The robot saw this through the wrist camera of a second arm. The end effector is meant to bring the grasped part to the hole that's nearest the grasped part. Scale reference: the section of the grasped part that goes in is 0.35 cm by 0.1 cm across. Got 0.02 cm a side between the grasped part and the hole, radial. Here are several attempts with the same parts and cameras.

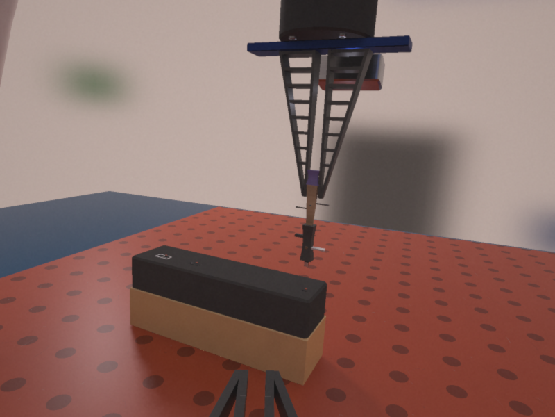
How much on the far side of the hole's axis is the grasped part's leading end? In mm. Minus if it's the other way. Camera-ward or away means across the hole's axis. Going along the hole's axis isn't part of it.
0.0
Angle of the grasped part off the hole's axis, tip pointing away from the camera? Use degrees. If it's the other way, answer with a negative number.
0
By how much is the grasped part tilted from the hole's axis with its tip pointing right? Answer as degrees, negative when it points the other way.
0

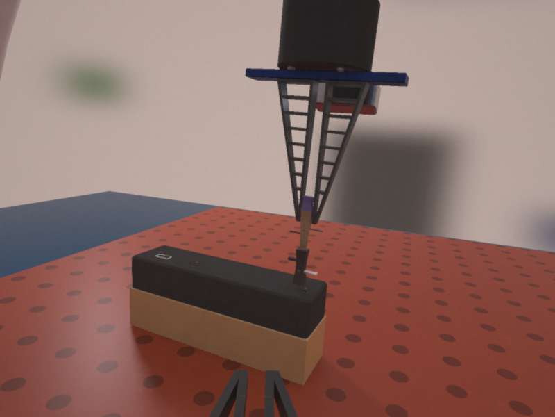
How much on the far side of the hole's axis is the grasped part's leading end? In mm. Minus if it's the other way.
1.0
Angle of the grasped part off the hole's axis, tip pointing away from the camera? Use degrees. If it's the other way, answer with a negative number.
1
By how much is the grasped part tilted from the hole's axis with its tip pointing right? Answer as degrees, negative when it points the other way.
-2

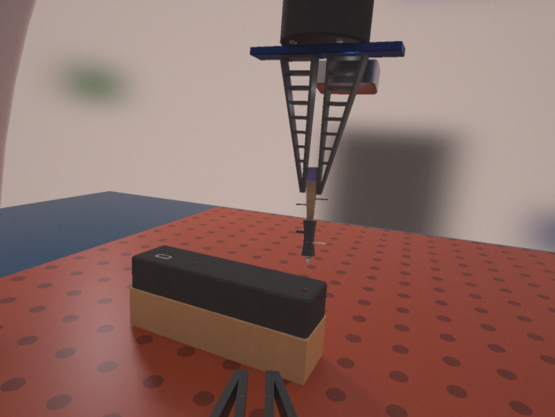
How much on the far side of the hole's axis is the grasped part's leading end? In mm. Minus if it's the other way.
3.7
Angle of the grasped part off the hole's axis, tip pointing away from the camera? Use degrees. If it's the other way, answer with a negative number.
-10
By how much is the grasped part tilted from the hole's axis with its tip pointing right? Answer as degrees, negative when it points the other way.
2

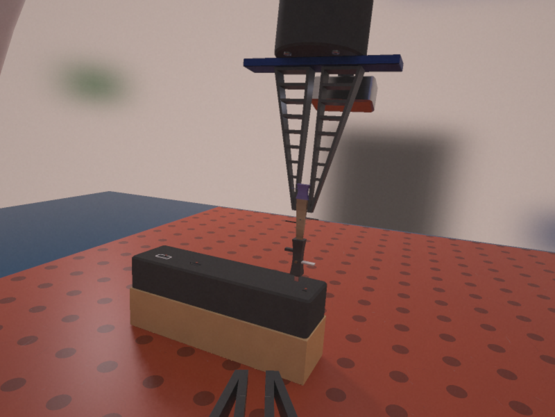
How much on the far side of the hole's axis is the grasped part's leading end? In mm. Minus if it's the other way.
-5.2
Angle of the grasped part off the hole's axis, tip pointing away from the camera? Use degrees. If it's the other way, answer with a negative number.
0
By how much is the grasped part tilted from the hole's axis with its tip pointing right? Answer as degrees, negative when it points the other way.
0

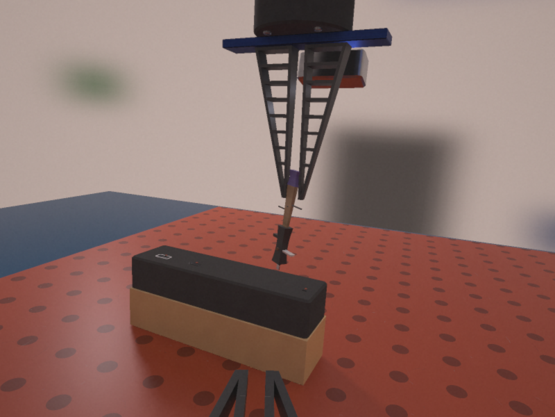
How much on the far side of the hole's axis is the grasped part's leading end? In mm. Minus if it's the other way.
-11.3
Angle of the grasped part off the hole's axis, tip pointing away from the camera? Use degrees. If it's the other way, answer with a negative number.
0
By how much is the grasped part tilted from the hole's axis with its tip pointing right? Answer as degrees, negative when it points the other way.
-6

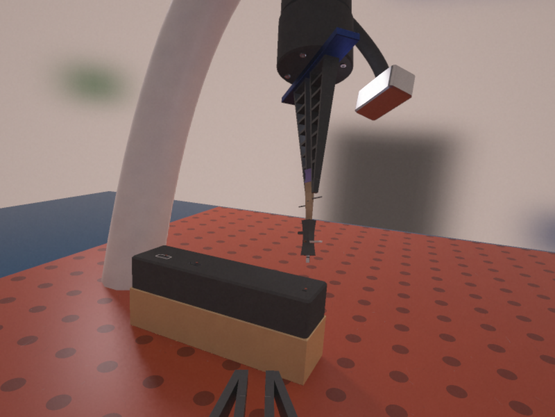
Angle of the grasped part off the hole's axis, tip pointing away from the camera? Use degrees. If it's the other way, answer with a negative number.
-22
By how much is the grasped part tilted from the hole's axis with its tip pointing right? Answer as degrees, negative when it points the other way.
3

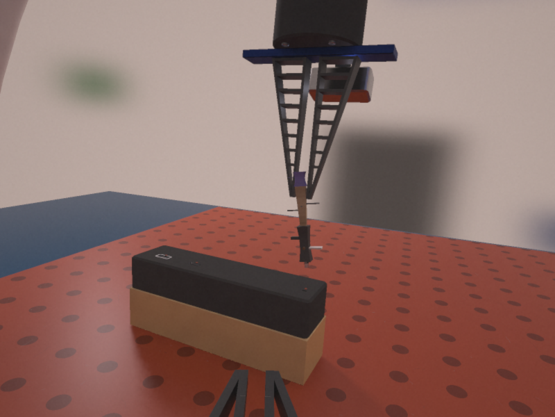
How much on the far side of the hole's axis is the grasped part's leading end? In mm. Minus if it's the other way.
1.9
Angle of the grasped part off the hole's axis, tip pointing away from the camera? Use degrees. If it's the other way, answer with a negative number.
-3
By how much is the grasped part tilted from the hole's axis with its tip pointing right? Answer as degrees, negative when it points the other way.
9

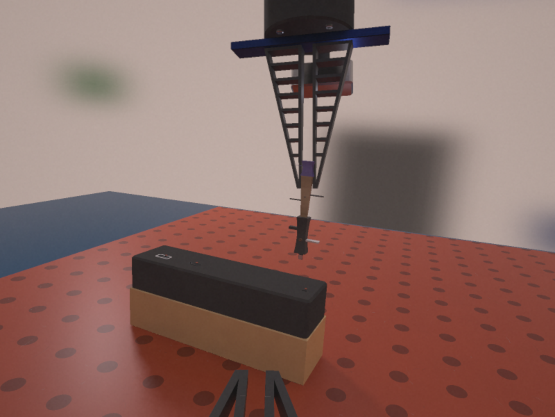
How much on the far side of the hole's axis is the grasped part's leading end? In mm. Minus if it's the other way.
-3.9
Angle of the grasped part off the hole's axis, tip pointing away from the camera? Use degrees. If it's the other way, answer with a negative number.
0
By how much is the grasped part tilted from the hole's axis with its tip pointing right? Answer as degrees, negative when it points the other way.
0
